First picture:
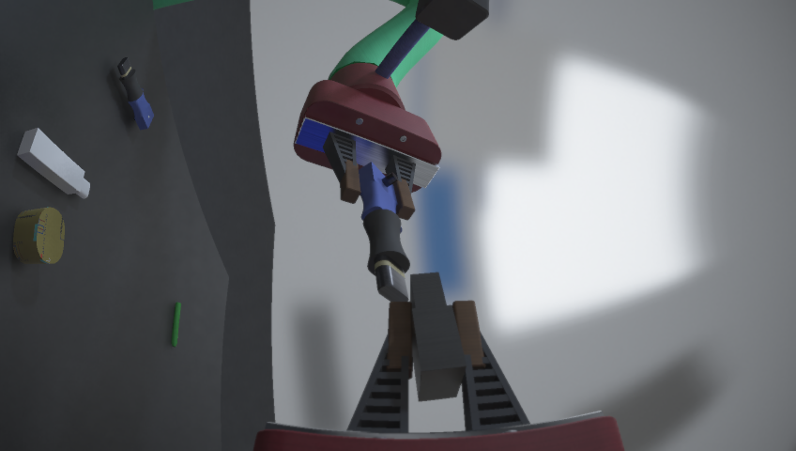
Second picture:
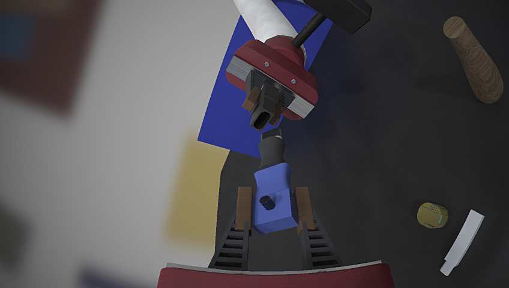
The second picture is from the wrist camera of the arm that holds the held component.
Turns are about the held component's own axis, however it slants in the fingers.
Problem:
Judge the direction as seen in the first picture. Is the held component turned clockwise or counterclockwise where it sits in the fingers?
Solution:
clockwise

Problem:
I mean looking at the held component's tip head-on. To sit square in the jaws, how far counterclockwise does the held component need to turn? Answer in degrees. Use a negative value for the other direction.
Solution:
27.4

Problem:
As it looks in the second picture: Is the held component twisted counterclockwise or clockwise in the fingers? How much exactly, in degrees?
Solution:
counterclockwise, 27.4 deg

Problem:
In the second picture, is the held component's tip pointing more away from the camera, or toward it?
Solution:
away
